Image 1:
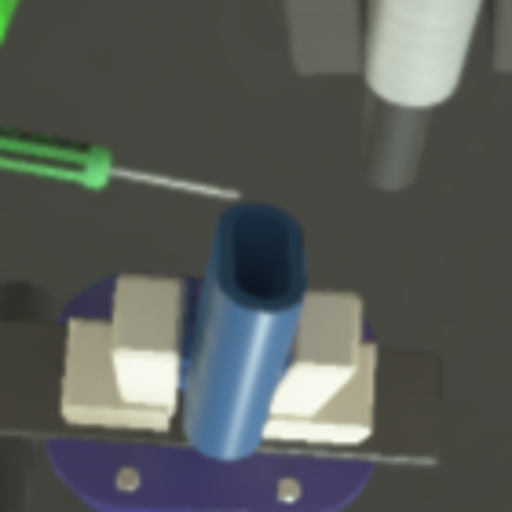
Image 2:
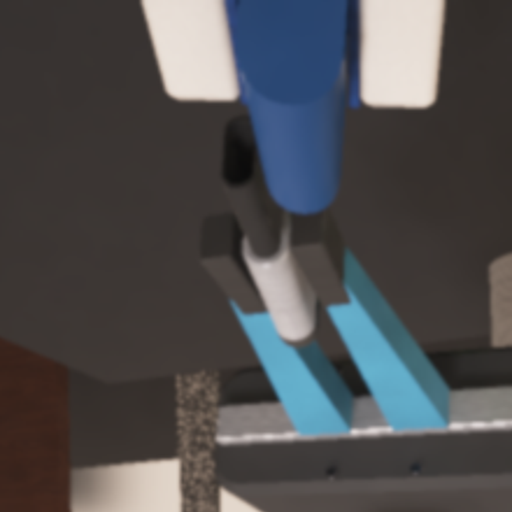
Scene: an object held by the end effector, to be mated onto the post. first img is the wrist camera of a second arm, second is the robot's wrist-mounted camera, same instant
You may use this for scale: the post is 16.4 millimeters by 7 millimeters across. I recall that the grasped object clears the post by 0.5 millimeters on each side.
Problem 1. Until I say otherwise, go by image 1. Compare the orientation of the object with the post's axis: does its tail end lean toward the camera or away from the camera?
Toward
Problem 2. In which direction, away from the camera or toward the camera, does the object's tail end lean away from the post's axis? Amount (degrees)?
Toward, 19°
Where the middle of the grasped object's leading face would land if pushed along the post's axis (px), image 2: (318, 202)
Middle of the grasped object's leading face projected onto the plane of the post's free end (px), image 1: (262, 205)
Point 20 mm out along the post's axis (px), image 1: (373, 211)
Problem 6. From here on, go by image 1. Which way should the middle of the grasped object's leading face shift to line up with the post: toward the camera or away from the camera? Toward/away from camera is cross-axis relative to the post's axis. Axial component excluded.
Away
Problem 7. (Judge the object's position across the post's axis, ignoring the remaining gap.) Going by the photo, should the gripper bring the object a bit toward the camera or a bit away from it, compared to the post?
A bit away from the camera, 13 mm.
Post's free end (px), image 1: (389, 138)
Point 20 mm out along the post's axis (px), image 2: (204, 54)
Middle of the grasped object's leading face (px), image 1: (261, 254)
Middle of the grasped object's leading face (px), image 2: (305, 145)
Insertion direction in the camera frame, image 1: [0.15, -0.33, -0.93]
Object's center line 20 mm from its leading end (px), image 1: (237, 347)
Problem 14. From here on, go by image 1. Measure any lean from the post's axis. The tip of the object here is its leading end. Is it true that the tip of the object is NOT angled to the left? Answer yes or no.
yes
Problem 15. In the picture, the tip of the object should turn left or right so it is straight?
left
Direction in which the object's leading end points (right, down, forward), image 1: [0.29, -0.60, -0.75]
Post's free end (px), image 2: (239, 151)
